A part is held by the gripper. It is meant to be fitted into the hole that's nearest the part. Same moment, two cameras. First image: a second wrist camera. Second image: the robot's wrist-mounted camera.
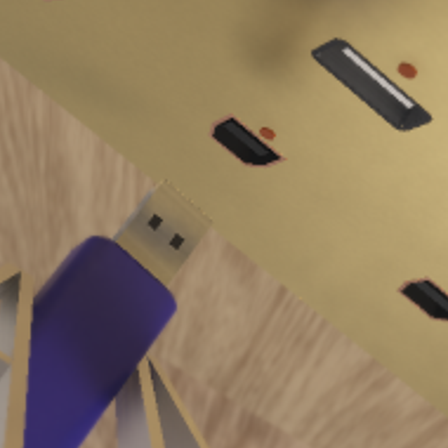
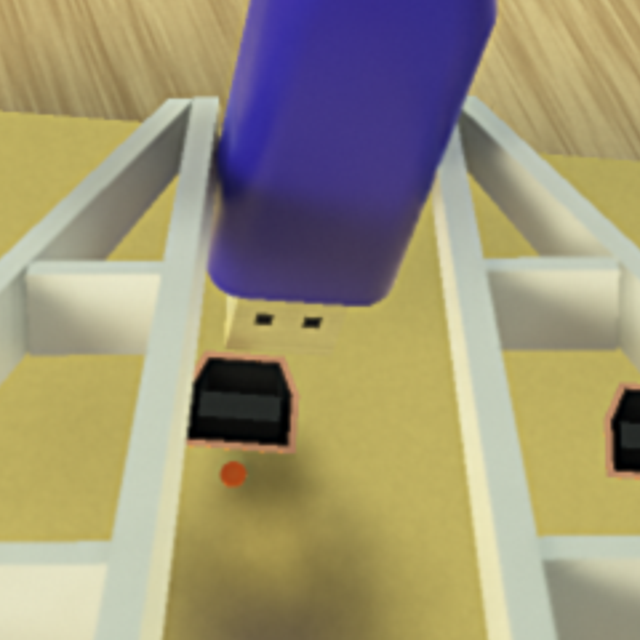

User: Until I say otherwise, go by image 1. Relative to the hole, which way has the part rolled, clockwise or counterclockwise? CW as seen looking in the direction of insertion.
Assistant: counterclockwise
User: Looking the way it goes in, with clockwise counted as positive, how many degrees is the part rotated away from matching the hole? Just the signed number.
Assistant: -4
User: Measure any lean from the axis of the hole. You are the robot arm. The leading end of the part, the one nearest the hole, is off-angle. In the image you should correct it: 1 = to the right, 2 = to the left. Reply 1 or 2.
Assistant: 2
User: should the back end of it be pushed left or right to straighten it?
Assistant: right
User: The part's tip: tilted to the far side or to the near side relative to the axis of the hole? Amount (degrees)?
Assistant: far side, 8°
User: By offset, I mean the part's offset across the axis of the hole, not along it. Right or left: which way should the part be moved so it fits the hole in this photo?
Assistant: right
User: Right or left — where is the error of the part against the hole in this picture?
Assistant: Left
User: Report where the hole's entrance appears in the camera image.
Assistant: [242, 143]
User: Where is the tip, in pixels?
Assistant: [177, 208]
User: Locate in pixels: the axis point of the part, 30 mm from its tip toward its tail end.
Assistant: [38, 392]
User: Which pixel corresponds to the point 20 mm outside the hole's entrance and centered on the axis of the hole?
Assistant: [163, 268]
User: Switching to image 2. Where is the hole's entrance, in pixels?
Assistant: [240, 400]
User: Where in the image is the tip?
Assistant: [278, 309]
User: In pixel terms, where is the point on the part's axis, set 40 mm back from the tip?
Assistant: [364, 20]
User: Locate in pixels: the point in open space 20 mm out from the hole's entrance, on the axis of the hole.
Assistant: [248, 256]
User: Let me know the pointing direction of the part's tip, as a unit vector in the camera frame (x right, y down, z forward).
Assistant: [-0.17, 0.60, 0.79]
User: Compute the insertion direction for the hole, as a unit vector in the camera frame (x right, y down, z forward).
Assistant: [-0.07, 0.70, 0.71]
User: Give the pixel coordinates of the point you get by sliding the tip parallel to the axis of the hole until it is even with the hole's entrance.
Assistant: [272, 395]
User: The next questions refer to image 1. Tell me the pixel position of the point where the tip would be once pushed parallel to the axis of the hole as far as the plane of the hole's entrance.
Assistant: [225, 132]
